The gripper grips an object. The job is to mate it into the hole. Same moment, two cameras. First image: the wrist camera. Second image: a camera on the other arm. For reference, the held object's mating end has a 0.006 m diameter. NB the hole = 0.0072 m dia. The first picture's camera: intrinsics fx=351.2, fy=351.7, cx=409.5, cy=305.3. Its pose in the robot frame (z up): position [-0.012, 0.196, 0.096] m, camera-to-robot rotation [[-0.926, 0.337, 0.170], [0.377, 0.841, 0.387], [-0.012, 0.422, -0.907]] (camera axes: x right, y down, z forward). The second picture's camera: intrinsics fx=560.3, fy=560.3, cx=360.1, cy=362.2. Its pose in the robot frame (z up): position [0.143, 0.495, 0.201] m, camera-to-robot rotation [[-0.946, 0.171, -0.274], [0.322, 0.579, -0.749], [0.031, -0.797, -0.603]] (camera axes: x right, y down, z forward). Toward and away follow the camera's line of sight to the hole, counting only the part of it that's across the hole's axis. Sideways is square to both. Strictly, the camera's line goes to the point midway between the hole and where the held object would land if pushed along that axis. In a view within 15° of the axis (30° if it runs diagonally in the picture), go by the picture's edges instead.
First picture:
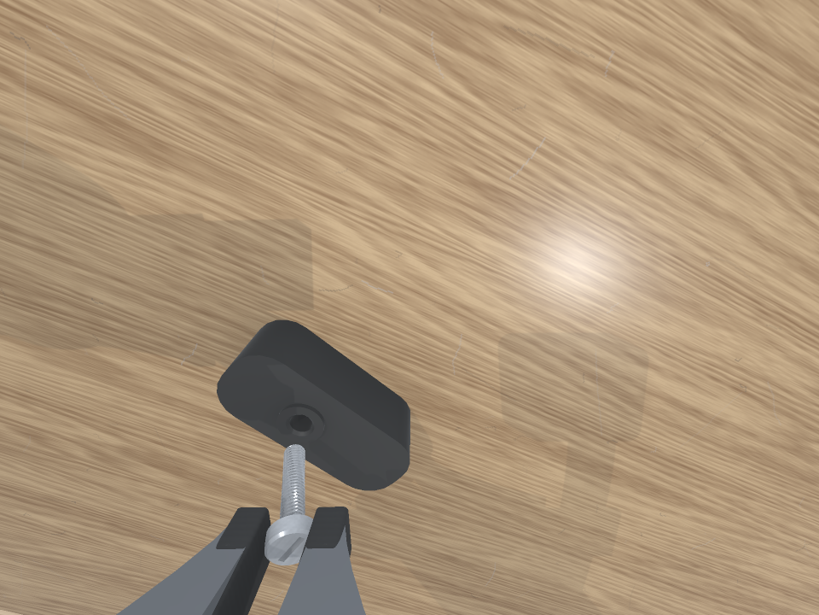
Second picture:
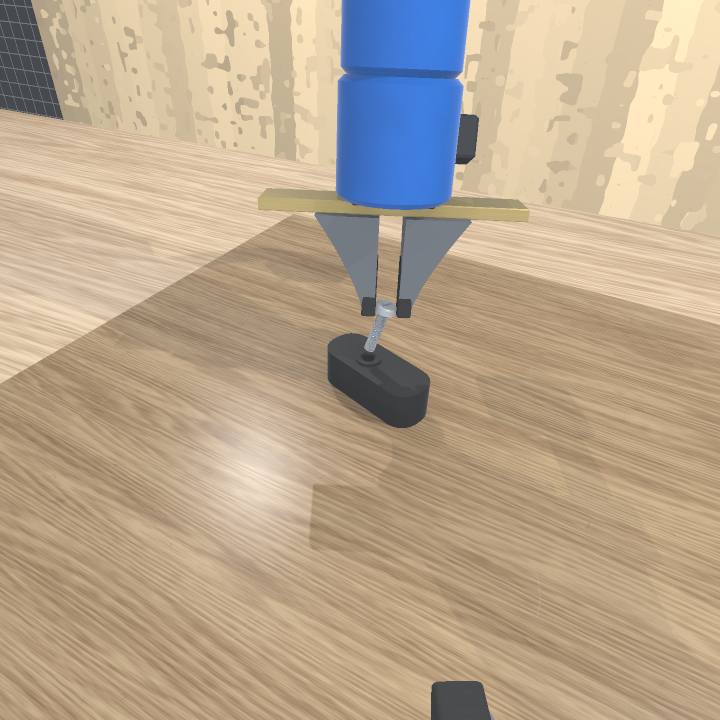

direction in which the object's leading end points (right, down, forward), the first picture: [-0.27, -0.37, 0.89]
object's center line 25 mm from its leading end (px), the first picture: (292,530)
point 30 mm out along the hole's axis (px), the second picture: (370,311)
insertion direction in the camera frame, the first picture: [0.01, -0.42, 0.91]
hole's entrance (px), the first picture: (300,425)
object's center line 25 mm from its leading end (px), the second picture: (384,311)
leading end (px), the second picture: (369,348)
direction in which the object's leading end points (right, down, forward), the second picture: [-0.31, 0.77, 0.56]

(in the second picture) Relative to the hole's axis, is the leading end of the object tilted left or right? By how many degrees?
left, 16°

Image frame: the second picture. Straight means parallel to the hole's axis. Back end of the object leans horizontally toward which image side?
Right
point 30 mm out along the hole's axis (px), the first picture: (262,518)
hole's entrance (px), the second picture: (368,356)
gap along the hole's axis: 8 mm
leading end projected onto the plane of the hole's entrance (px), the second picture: (368,359)

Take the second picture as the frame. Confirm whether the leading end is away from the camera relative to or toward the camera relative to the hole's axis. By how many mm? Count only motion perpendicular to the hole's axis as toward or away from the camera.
toward, 3 mm

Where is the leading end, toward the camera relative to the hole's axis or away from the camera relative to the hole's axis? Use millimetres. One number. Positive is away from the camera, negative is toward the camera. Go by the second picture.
-3

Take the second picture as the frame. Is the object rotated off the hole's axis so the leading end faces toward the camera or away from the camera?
toward

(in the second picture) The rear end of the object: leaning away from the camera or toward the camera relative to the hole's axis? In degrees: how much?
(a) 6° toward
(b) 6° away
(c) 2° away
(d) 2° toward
c
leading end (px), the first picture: (294,451)
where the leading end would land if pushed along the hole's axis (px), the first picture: (302,432)

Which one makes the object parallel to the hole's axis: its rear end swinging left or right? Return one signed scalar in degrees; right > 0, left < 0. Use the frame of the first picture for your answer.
-14

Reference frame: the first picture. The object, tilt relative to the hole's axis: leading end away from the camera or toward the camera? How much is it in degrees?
away, 9°

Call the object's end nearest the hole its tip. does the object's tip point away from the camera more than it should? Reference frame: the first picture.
yes
